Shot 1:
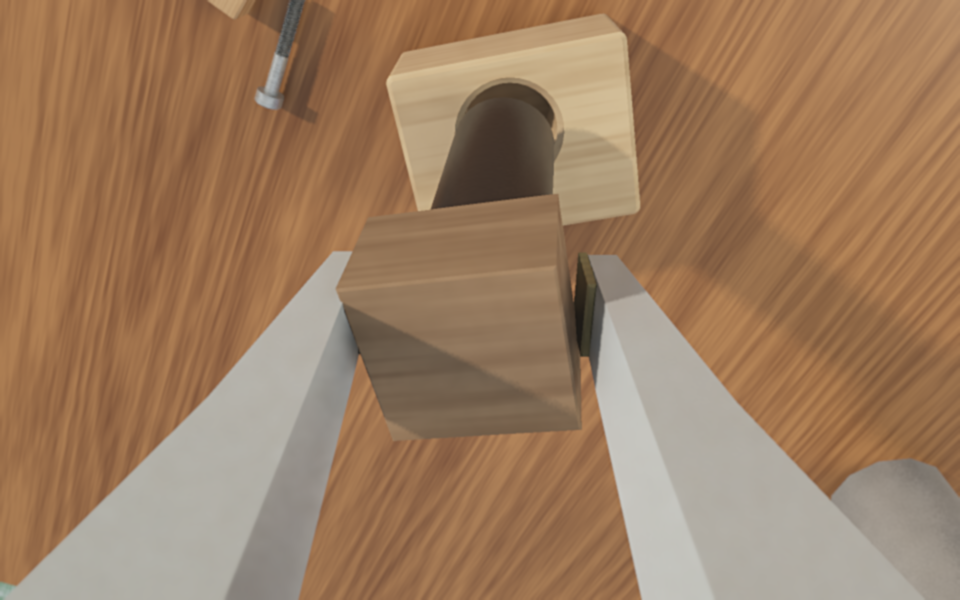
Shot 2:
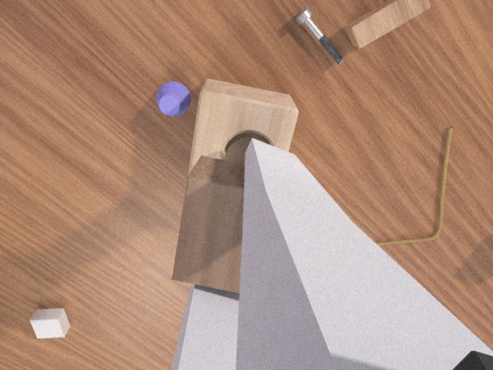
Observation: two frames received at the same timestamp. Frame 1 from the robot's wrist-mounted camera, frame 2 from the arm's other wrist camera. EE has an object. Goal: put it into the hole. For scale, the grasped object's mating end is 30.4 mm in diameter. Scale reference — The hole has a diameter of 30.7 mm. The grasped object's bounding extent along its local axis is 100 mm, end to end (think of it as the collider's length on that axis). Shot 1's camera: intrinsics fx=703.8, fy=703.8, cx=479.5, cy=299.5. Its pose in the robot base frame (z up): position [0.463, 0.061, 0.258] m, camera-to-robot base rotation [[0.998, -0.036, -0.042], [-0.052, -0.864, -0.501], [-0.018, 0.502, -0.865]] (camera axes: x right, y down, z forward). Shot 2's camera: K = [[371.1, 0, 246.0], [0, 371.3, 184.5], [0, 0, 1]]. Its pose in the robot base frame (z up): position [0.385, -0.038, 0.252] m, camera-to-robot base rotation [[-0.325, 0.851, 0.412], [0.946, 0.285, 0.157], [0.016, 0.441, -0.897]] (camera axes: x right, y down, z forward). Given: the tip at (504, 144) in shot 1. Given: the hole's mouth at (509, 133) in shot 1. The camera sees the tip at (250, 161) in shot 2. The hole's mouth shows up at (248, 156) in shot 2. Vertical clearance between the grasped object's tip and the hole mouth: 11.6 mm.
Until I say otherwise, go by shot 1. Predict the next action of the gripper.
Tilt the object's back end 5 degrees to the right and 6 degrees toward the viewer, pivoting on its tip. Shift the object 1.7 mm to the right. Then slide it straight in.
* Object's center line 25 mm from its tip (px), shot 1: (497, 181)
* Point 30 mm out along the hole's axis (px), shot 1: (511, 165)
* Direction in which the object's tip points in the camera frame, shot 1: [0.10, -0.59, 0.80]
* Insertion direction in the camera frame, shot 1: [0.02, -0.50, 0.86]
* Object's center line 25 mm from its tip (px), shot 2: (248, 174)
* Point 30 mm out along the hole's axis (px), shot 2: (249, 177)
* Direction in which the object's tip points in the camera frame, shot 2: [0.05, -0.33, 0.94]
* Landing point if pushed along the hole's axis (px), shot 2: (249, 154)
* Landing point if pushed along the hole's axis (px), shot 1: (504, 132)
